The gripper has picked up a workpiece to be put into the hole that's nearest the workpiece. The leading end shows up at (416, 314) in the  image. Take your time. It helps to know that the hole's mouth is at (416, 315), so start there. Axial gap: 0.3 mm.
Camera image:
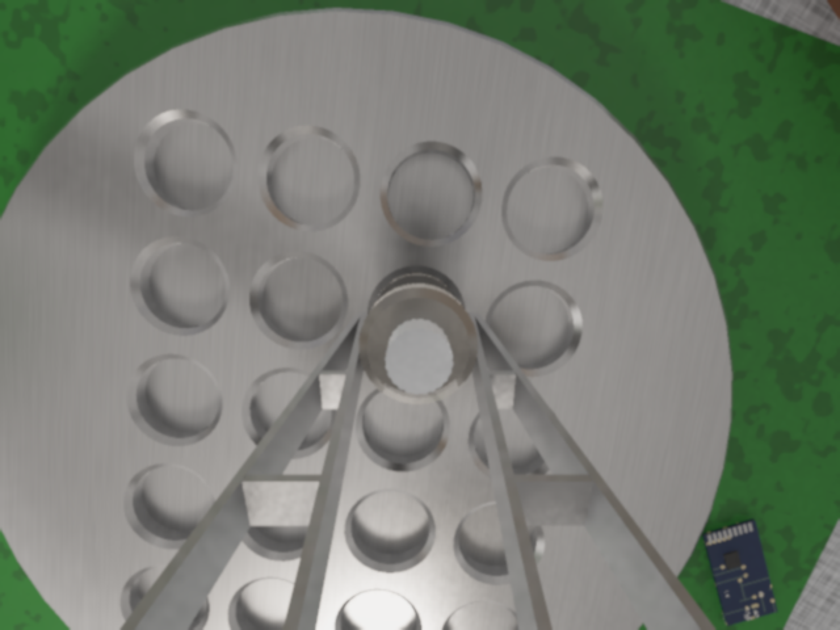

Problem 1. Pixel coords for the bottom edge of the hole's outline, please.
(416, 357)
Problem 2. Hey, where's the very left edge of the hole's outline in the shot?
(373, 315)
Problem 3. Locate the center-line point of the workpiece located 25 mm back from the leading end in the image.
(417, 327)
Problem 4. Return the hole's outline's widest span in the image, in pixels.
86
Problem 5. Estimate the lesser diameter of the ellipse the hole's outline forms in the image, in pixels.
84
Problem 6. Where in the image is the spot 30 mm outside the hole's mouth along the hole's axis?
(416, 331)
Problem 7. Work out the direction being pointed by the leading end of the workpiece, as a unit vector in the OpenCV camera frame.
[-0.01, -0.16, 0.99]
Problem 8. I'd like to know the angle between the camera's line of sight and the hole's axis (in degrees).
8
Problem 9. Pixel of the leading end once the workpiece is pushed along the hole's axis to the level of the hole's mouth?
(416, 314)
